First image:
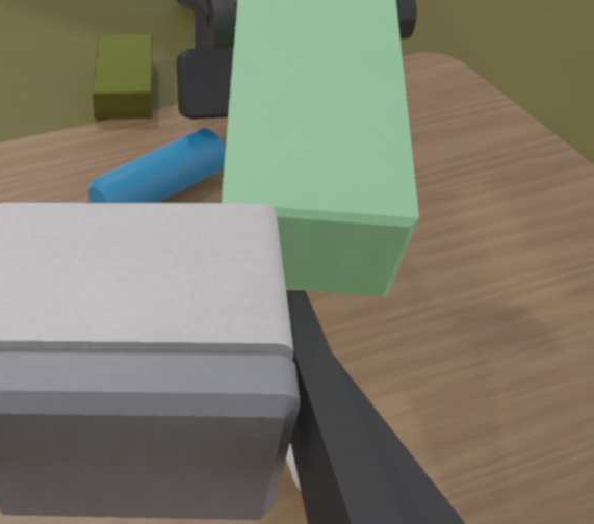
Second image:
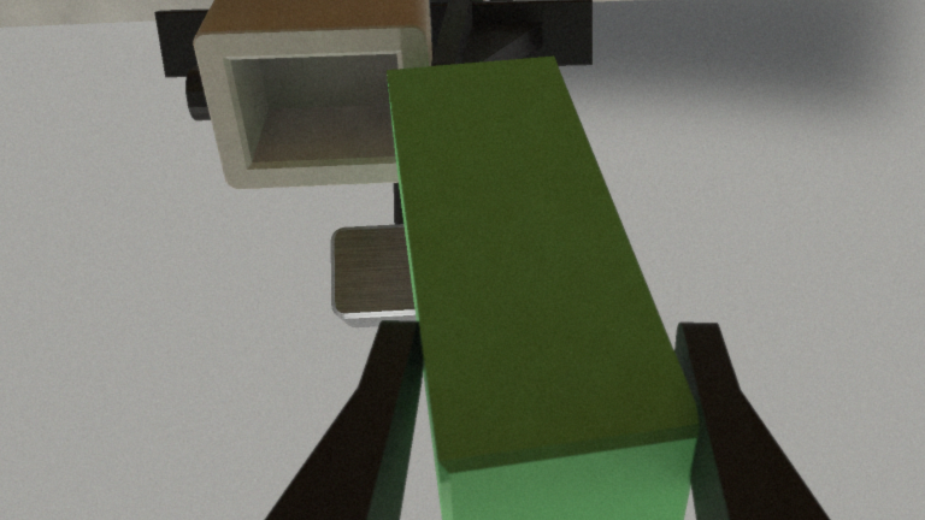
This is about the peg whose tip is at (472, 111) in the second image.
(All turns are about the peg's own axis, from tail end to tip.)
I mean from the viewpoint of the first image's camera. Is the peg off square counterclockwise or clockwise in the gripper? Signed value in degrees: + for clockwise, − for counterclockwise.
-1

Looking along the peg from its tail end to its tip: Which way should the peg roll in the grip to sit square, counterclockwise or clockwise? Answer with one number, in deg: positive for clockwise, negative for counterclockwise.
-1

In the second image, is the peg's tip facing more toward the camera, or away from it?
away
